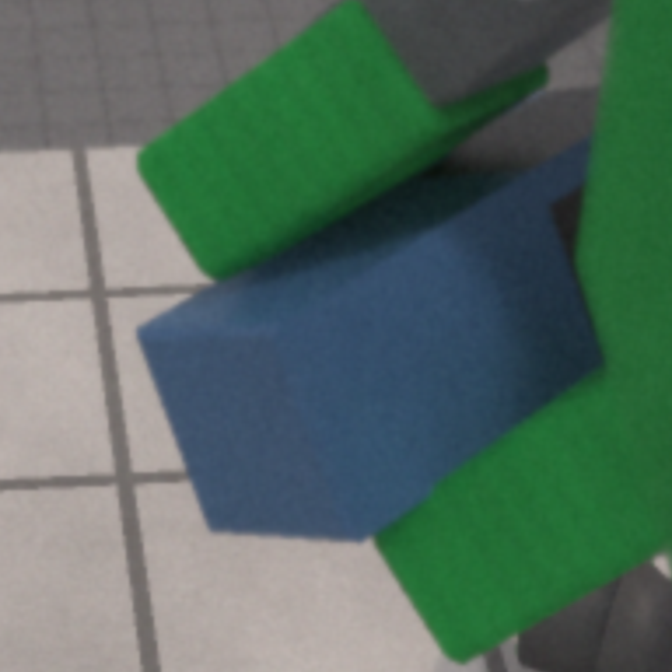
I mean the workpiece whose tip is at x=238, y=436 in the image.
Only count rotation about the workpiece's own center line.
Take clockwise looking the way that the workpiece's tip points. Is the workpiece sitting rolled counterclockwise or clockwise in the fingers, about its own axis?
counterclockwise

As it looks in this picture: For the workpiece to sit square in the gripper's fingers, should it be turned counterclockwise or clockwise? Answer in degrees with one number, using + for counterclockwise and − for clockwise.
21

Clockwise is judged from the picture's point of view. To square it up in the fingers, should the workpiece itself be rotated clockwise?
no

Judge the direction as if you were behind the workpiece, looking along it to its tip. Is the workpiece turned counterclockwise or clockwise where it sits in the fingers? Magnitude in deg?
21 degrees counterclockwise
